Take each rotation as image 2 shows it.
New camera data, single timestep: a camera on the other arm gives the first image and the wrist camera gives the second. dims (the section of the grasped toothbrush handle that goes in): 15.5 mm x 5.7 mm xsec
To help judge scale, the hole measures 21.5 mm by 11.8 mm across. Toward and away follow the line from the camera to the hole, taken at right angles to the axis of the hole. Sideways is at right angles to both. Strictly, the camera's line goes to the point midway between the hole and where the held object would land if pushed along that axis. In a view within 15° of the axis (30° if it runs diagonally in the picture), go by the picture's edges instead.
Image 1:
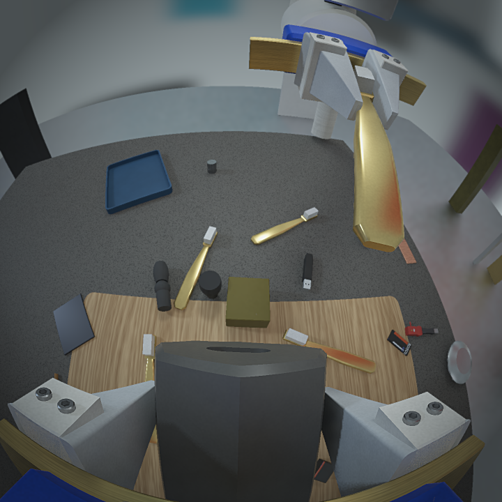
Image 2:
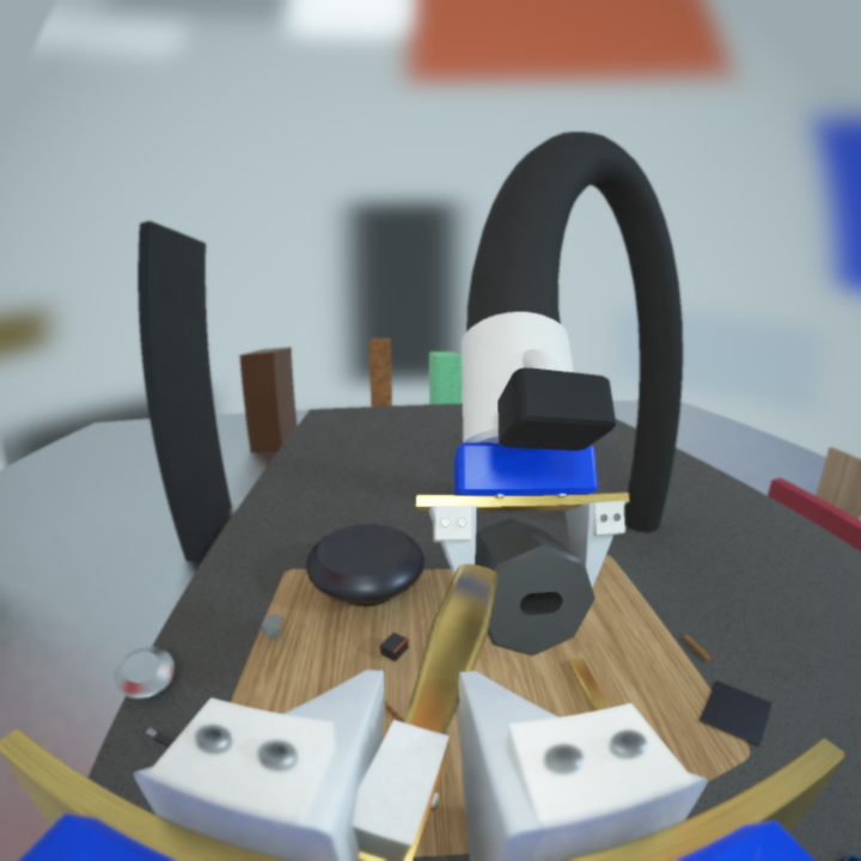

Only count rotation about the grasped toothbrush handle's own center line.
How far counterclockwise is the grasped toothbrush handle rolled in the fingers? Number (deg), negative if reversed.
-10
